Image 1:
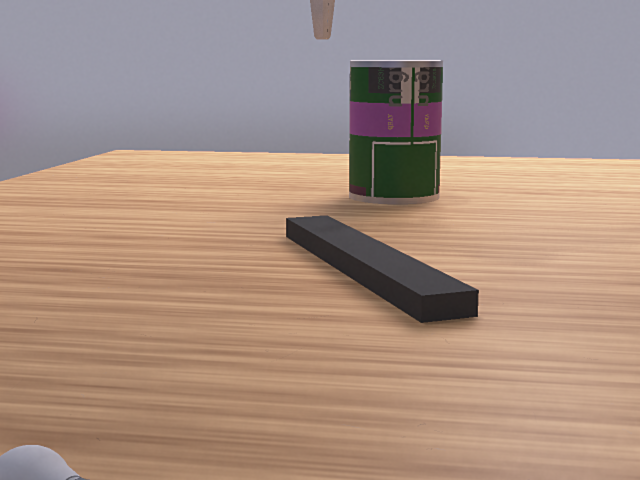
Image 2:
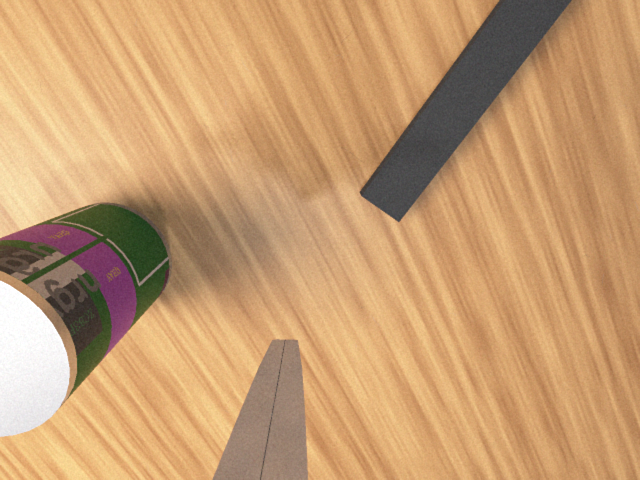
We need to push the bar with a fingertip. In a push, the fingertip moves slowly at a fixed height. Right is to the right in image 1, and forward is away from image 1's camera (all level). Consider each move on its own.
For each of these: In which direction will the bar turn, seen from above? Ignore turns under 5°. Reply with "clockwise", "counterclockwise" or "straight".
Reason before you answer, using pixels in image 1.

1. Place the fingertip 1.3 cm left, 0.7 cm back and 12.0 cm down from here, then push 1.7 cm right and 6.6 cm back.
Center of mass: [364, 258]
Path: [304, 216] to [330, 235]
The line of the push goes through the center of mass.
That leaves almost no lever to turn it.
Answer: straight

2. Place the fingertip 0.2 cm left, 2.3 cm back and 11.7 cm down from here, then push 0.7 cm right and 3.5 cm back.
Center of mass: [364, 258]
Path: [319, 216] to [330, 226]
The line of the push goes through the center of mass.
That leaves almost no lever to turn it.
Answer: straight

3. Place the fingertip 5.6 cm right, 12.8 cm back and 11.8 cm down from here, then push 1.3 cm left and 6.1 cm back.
Center of mass: [364, 258]
Path: [423, 252] to [411, 279]
Looking along the push, its line passes 3.0 cm left of the center of mass.
Pushing on the left turns it clockwise.
Answer: clockwise

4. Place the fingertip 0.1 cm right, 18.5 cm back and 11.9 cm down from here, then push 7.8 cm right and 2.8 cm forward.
Center of mass: [364, 258]
Path: [324, 279] to [472, 266]
Looking along the push, its line passes 3.1 cm right of the center of mass.
Pushing on the right turns it counterclockwise.
Answer: counterclockwise

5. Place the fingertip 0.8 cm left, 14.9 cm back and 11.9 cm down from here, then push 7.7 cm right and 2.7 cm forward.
Center of mass: [364, 258]
Path: [308, 262] to [444, 251]
Looking along the push, its line passes 0.5 cm left of the center of mass.
Pushing on the left turns it clockwise.
Answer: clockwise

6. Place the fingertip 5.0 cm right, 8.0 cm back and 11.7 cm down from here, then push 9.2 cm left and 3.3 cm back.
Center of mass: [364, 258]
Path: [404, 232] to [249, 243]
Looking along the push, its line passes 5.1 cm right of the center of mass.
Pushing on the right turns it counterclockwise.
Answer: counterclockwise
